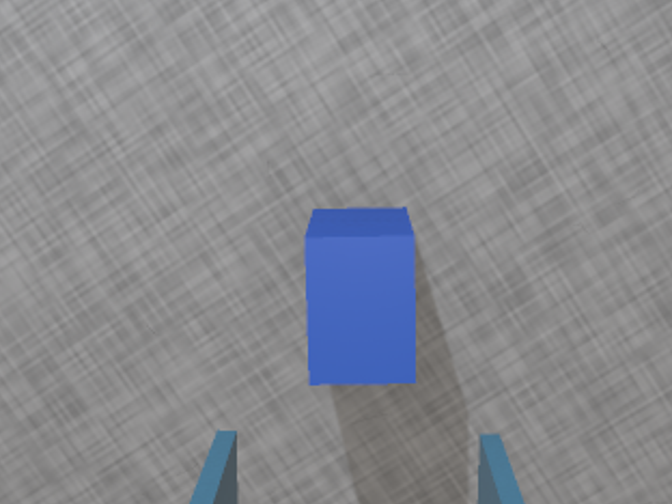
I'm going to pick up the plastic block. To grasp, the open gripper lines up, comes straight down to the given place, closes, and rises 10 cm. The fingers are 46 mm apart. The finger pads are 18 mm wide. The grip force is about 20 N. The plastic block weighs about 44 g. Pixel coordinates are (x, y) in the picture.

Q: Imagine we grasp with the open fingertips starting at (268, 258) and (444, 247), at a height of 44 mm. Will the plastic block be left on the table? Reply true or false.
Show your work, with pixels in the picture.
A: Way in: clear.
Between the pads: nothing. They close 3 mm short of it.
Answer: true
